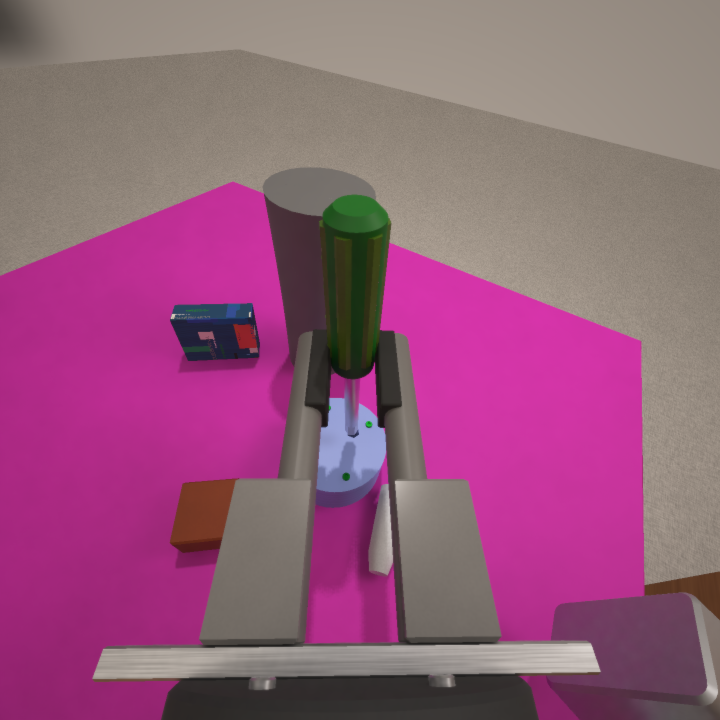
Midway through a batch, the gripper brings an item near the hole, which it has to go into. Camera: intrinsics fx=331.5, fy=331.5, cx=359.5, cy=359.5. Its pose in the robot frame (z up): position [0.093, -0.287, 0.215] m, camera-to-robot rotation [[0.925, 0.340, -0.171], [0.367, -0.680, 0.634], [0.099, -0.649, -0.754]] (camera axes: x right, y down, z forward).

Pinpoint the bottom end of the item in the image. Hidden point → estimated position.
(351, 430)

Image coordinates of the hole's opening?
(352, 432)

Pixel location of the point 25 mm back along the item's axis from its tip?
(351, 407)

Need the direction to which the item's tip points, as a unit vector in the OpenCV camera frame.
[-0.03, 0.64, 0.77]

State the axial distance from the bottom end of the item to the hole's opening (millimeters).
12.7

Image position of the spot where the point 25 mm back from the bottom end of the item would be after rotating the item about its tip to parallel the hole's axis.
(355, 407)

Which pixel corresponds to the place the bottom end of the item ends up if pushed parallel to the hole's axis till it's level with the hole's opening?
(349, 440)

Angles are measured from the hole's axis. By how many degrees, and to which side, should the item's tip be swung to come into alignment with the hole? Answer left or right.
4 degrees, left

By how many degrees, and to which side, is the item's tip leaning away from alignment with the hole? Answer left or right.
4 degrees, right

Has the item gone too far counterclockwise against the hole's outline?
Yes

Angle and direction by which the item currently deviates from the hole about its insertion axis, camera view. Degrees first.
22° counterclockwise

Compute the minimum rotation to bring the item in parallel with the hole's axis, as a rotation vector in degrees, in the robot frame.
[-2, 3, 0]

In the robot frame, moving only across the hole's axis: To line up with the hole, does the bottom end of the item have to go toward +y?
Yes

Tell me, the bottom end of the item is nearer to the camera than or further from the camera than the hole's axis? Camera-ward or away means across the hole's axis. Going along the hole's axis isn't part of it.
Nearer

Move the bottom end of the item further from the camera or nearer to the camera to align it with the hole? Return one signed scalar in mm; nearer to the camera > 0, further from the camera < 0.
-5.9

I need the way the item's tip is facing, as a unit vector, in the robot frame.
[0.06, 0.04, -1.00]

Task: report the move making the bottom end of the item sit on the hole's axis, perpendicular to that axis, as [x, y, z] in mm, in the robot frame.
[-0.3, 6.0, 0.0]

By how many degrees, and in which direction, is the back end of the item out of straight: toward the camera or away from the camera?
2°, toward the camera

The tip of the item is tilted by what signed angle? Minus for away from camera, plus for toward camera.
-2°
